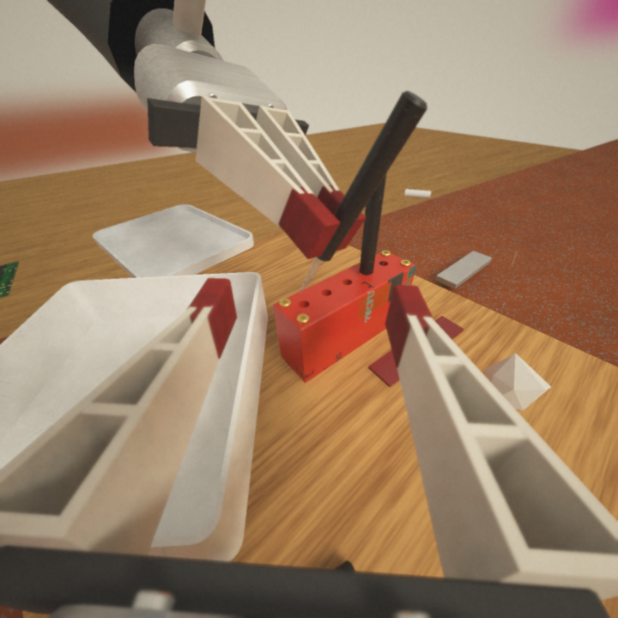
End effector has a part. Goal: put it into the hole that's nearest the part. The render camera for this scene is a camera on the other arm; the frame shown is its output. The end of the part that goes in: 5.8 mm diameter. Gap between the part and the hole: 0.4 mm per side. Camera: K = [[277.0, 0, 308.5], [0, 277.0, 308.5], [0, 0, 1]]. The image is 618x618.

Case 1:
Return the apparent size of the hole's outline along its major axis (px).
11
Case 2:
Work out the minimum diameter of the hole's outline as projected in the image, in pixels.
7
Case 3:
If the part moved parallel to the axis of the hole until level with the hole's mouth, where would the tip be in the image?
[301, 304]
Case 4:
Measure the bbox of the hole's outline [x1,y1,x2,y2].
[298, 300, 309, 307]
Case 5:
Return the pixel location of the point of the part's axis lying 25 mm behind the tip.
[318, 262]
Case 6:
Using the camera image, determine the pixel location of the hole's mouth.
[304, 304]
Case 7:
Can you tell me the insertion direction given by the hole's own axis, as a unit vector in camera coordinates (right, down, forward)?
[0.04, 0.76, 0.65]
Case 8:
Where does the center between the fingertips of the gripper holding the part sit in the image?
[337, 238]
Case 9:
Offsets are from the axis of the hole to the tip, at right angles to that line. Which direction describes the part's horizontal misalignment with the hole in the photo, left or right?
Left
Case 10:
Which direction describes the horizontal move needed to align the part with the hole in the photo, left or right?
Right
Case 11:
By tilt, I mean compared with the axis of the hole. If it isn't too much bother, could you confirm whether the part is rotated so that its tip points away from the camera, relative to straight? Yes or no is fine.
Yes
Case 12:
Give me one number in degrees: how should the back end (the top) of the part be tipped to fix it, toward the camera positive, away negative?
-13°
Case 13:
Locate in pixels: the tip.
[300, 292]
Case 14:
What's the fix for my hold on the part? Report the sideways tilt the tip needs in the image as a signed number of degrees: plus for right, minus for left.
24°
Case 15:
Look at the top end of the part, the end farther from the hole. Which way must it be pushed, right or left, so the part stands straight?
Left
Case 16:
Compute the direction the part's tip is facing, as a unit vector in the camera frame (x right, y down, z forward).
[-0.39, 0.57, 0.73]
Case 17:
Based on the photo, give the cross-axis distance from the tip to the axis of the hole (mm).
1.8
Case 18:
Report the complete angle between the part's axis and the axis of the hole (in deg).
27
